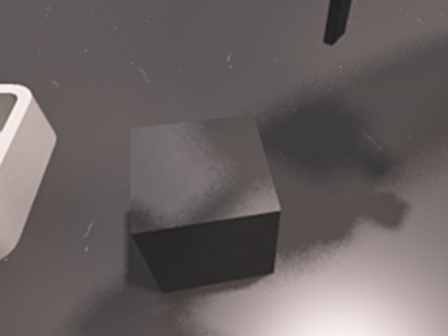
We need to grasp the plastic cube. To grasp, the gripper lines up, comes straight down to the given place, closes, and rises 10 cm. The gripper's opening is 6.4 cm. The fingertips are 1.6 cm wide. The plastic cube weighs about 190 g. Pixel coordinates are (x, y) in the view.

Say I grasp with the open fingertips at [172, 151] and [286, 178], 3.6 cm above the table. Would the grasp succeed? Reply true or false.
false
